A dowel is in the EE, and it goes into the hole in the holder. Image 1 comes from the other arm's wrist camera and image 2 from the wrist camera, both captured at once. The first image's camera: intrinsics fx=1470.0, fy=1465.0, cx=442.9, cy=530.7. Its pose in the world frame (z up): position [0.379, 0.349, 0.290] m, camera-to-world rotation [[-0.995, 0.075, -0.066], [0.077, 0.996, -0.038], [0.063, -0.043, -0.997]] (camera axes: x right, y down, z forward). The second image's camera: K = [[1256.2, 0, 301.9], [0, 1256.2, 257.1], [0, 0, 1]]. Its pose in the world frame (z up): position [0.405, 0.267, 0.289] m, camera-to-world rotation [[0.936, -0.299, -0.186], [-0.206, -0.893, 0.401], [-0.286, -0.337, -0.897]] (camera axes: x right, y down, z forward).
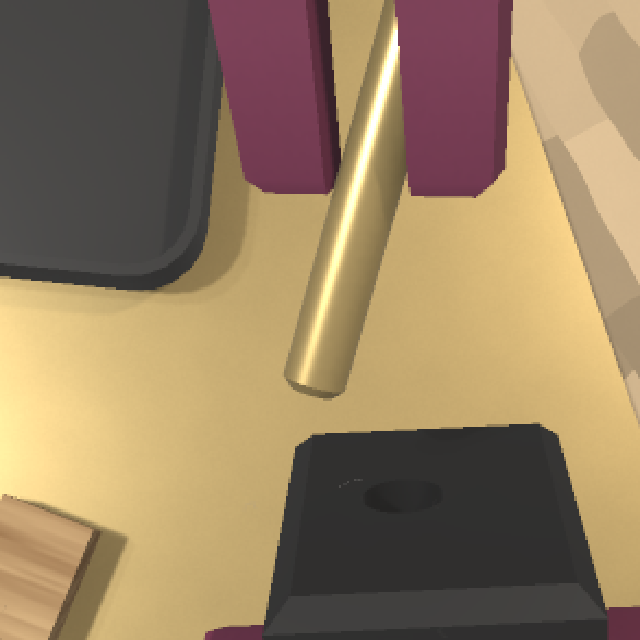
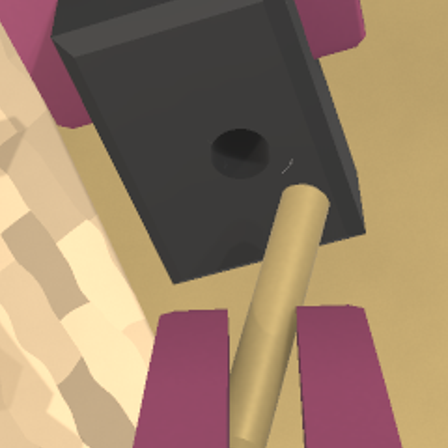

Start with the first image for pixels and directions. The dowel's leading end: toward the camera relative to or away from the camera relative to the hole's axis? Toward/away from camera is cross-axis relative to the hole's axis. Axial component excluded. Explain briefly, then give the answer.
The first image: leading end at (311, 392), hole at (403, 495)
The second image: leading end at (307, 194), hole at (240, 154)
Let g be the gap along the axis, d the offset away from the first image's camera, and s the offset to the right in the first image
s ≈ -7.5 mm
In the first image it looks 9.5 mm out along the axis: 0.92 g + 0.4 d + 0.01 s = 9.5
In the second image it looks 4.8 mm out along the axis: 0.58 g + 0.77 d + 0.28 s = 4.8
Solving: g = 9.7 mm, d = 1.7 mm
So: away
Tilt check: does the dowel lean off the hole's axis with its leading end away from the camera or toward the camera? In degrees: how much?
toward, 9°
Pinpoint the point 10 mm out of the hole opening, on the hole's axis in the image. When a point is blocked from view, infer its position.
(397, 390)
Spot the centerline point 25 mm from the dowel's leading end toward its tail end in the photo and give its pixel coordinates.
(390, 108)
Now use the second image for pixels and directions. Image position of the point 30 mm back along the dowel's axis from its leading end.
(244, 421)
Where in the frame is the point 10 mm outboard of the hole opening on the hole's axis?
(241, 204)
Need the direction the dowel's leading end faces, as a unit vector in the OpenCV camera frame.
[0.22, -0.80, 0.56]
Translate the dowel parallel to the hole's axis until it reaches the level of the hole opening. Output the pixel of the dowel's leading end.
(302, 145)
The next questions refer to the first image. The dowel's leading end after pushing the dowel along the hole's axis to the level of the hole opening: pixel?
(319, 494)
